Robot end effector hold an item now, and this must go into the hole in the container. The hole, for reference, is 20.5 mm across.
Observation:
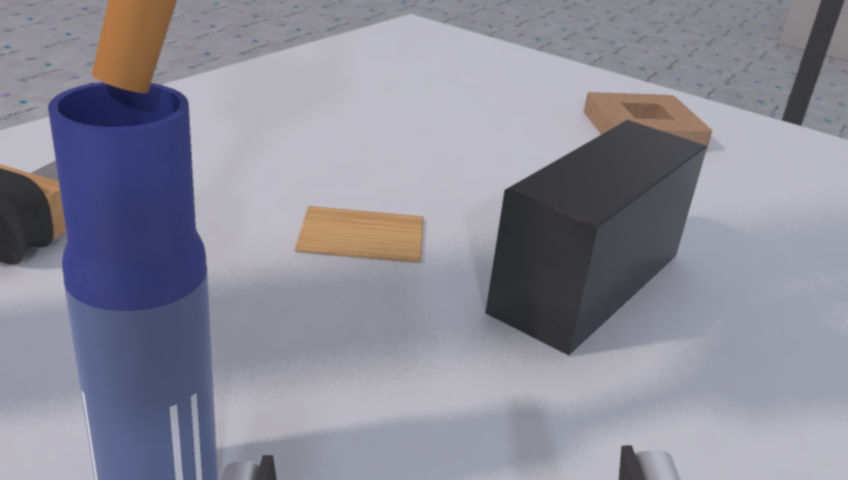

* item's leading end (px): (120, 83)
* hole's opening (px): (120, 104)
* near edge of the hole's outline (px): (122, 126)
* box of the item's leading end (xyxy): [91, 74, 147, 92]
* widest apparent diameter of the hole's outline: 123 px
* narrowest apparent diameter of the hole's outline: 43 px
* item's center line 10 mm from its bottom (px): (135, 27)
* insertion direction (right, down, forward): [-0.09, 0.86, 0.50]
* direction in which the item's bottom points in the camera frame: [-0.34, 0.92, 0.21]
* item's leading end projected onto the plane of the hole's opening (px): (122, 105)

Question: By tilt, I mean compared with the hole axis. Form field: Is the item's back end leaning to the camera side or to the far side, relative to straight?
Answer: The back end leans 11° to the far side.

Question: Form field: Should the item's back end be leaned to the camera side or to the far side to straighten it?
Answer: The back end should be leaned 11° to the camera side.

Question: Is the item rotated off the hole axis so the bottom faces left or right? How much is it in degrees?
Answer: left, 20°

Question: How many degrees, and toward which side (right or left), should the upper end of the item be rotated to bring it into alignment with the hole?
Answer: 20° to the left

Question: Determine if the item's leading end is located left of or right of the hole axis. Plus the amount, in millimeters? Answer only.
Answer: 0 mm

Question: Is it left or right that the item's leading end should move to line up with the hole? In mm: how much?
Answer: 0 mm
